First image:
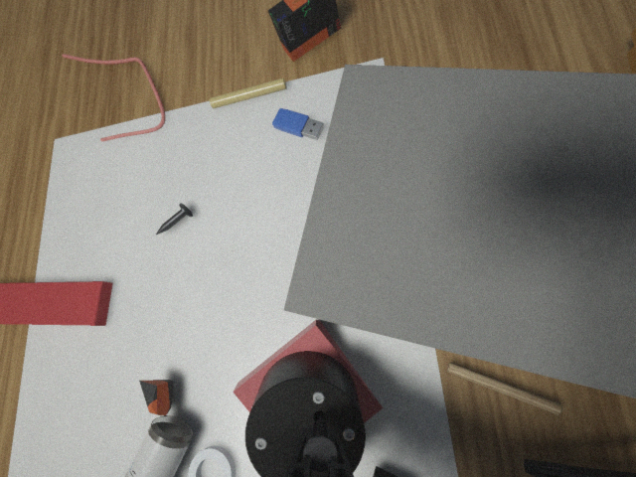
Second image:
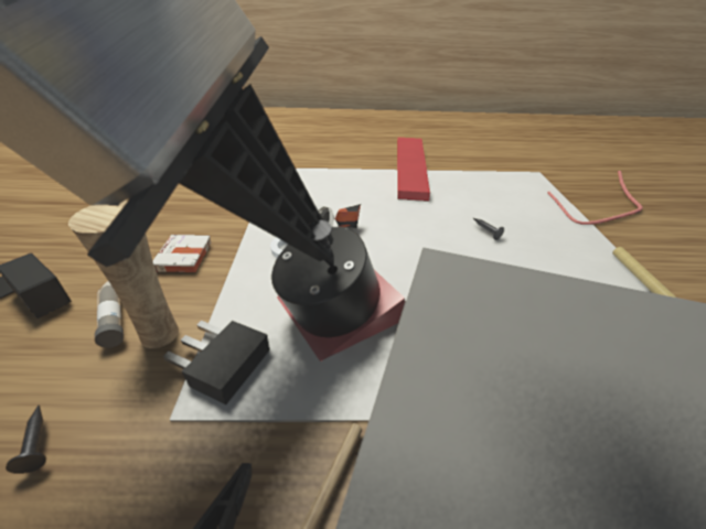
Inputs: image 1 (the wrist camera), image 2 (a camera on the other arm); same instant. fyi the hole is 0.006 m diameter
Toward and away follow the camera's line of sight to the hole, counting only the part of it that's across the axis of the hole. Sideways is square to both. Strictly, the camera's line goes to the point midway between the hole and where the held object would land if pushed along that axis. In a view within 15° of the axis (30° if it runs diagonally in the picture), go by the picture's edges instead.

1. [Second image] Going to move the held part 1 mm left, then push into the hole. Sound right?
Not yet. Swing the held part's rear end 4° left, pivoting on its tip. Then make that move, and slide it straight in.
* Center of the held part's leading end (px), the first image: (320, 416)
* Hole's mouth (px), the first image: (320, 417)
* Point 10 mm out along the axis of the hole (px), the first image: (320, 430)
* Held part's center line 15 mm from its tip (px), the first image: (320, 434)
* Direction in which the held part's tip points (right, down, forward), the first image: [0.01, 0.05, 1.00]
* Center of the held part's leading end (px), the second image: (333, 268)
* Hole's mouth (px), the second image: (332, 269)
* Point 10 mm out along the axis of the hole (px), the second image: (326, 257)
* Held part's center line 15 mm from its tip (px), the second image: (325, 249)
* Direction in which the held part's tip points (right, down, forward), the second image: [0.20, 0.64, 0.75]
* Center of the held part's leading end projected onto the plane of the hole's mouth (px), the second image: (333, 269)
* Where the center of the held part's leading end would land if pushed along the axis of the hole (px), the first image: (320, 415)
